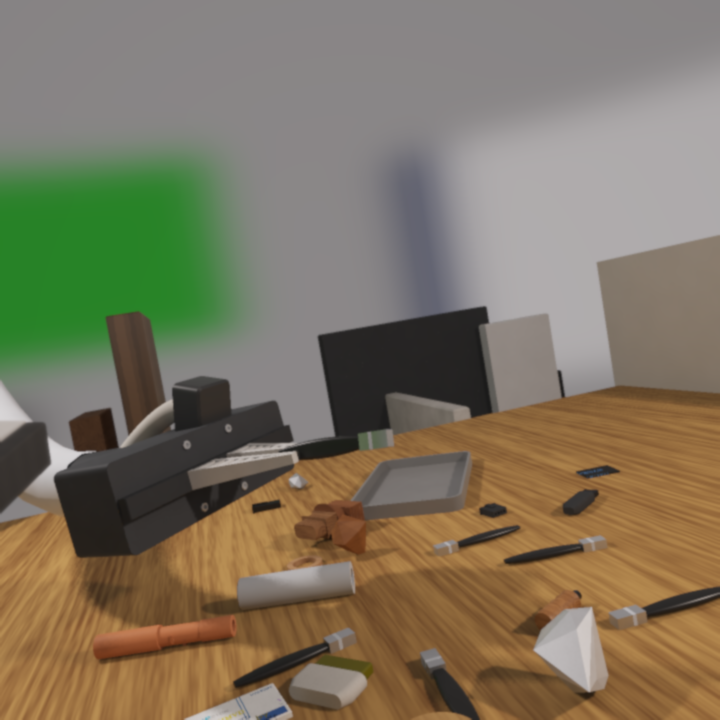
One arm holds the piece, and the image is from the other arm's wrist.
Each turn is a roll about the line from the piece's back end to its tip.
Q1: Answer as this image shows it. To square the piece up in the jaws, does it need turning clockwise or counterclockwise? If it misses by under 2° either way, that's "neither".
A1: counterclockwise
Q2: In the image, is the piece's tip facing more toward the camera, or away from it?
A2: toward
